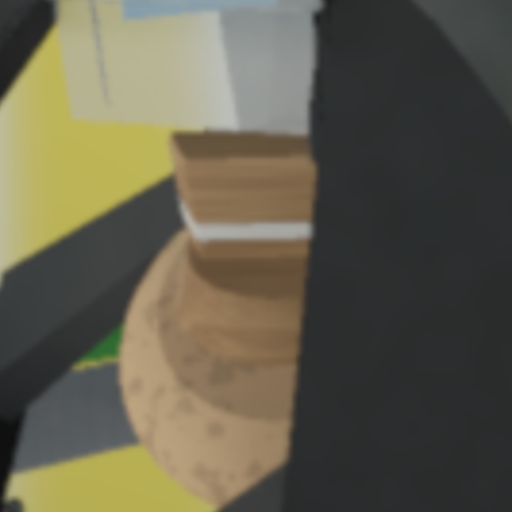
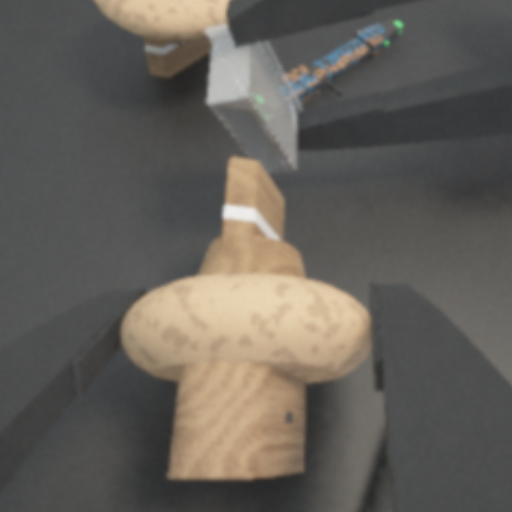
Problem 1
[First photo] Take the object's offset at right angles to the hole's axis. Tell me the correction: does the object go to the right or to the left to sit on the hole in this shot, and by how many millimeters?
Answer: To the left, 8.6 millimeters
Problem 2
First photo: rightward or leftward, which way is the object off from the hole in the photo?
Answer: rightward
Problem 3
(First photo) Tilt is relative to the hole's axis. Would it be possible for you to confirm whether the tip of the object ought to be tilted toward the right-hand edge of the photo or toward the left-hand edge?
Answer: It ought to be tilted toward the right-hand edge.
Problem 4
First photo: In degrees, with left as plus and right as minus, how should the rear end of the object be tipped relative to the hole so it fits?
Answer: +4°
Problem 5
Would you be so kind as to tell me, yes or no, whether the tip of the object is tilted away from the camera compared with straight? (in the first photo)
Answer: No
